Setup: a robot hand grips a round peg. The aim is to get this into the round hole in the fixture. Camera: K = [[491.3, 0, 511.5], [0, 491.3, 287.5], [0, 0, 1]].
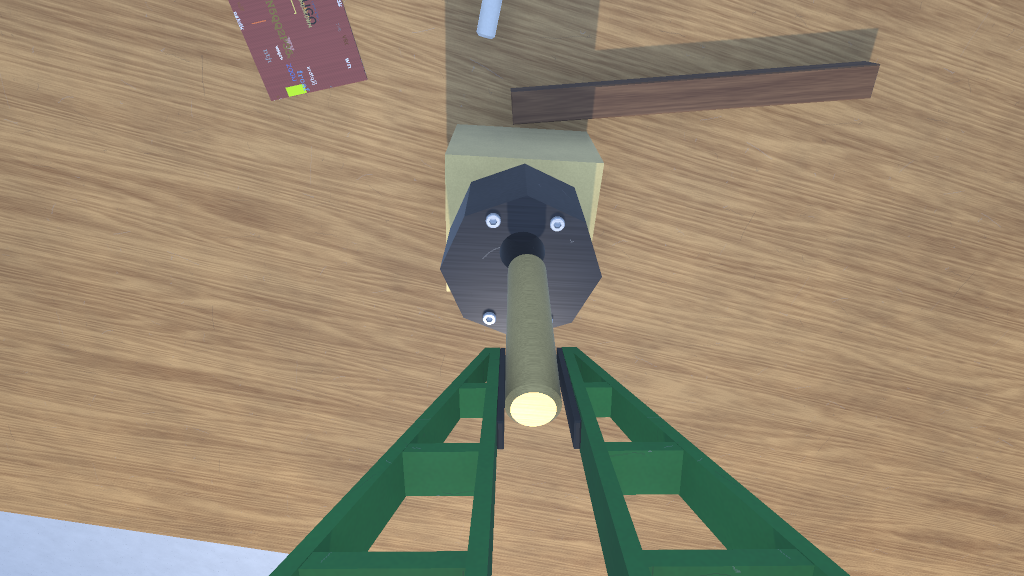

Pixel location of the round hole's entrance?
(522, 252)
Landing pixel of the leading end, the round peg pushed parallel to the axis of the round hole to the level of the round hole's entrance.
(526, 257)
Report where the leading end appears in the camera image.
(526, 269)
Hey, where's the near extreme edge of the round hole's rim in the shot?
(521, 231)
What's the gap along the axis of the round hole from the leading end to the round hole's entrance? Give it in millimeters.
10 mm
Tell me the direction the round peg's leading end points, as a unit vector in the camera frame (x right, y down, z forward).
[0.00, -0.51, 0.86]
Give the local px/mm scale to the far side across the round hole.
2.2
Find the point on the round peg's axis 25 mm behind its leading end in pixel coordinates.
(528, 303)
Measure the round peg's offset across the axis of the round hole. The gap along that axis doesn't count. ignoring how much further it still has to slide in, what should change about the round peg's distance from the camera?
make it closer
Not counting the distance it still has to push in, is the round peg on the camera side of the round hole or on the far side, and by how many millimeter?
On the far side, 2 mm.
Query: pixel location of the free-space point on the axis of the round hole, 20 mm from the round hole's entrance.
(523, 277)
